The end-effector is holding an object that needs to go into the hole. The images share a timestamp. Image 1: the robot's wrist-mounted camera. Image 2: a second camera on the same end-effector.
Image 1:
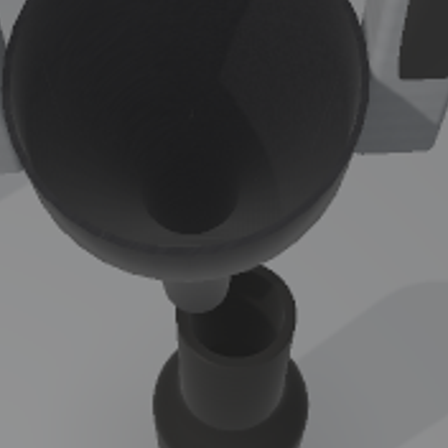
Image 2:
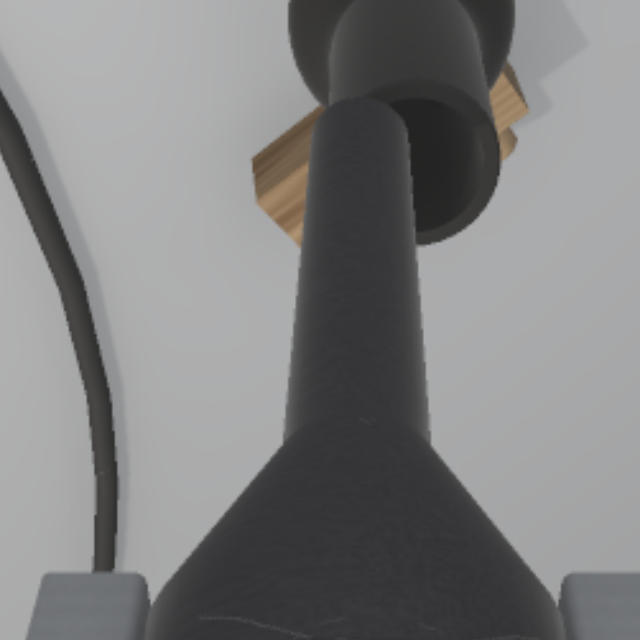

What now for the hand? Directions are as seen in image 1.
Tilt the object's tail end 11° farther from the camera, pivoting on its tip. Shift the object 7.0 mm right and 4.3 mm closer to the camera. Then slide it straight in.
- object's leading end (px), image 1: (196, 281)
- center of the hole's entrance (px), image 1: (236, 312)
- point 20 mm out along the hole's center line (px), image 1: (239, 261)
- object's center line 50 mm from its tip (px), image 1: (190, 184)
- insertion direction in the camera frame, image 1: [0.06, 0.37, 0.93]
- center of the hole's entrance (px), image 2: (414, 167)
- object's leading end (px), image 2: (359, 141)
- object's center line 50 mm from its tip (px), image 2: (356, 465)
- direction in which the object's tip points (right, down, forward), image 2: [0.01, -0.82, 0.57]
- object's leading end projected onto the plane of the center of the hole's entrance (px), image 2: (359, 129)
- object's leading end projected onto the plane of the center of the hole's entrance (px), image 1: (196, 289)
